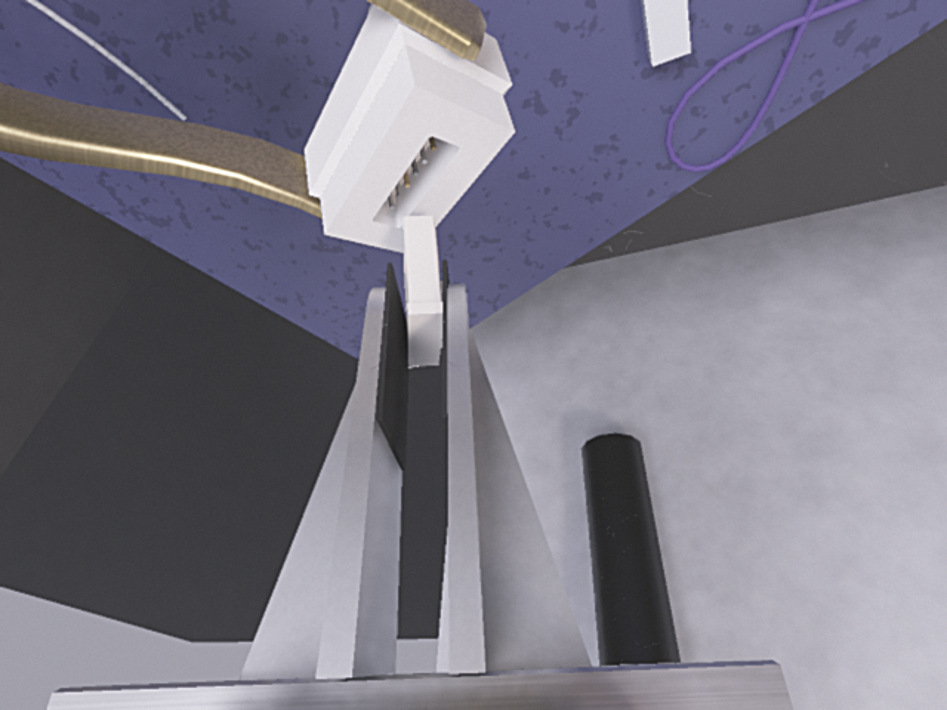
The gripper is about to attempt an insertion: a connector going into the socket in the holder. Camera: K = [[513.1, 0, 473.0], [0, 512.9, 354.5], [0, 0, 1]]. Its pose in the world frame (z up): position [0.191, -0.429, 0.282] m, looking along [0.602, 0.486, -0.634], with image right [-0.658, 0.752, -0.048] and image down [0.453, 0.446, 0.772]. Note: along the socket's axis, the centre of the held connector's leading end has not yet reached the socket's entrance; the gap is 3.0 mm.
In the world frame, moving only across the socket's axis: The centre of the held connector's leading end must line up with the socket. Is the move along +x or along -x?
-x
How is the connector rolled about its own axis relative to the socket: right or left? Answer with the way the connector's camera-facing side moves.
Left
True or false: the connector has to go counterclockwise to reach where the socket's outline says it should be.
False.
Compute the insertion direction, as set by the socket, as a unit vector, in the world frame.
[-0.02, -0.36, -0.93]
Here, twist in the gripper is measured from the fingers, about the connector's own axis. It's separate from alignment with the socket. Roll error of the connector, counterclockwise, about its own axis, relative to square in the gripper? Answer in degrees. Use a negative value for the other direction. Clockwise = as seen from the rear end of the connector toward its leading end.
-8
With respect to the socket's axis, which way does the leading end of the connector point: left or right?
Right
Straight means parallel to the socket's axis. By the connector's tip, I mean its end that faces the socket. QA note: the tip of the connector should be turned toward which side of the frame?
Left
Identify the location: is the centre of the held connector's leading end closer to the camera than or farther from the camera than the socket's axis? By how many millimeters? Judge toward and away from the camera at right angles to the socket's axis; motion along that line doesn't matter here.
Farther, 14 mm
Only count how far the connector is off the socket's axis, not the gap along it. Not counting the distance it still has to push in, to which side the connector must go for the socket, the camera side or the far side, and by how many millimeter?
To the camera side, 14 mm.
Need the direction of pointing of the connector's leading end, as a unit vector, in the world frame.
[-0.12, -0.30, -0.95]
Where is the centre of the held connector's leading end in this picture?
[417, 249]
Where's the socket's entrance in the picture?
[413, 186]
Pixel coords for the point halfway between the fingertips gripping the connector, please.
[424, 300]
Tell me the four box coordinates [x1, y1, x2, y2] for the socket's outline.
[371, 135, 460, 228]
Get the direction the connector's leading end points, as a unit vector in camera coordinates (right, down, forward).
[-0.11, -0.92, 0.38]
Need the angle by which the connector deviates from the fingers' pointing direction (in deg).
9 deg
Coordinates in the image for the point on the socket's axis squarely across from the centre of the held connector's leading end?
[416, 199]
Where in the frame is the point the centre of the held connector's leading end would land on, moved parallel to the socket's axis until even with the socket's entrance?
[415, 237]
